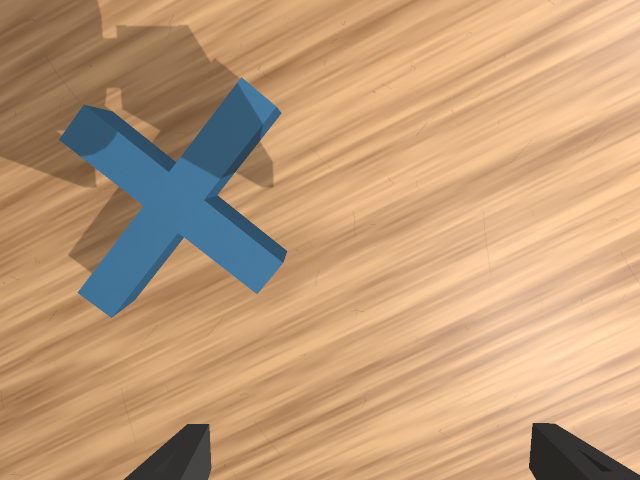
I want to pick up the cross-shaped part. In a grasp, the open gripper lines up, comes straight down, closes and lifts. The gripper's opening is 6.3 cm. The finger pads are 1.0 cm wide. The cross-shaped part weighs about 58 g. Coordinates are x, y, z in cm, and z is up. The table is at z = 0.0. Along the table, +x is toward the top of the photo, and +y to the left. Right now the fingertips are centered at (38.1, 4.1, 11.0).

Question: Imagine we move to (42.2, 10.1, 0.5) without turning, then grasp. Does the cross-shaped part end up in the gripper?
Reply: Yes

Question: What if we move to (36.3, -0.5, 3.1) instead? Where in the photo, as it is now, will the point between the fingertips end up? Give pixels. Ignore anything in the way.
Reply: (469, 361)

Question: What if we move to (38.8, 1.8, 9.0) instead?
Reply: (458, 368)

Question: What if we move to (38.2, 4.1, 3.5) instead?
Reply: (347, 315)
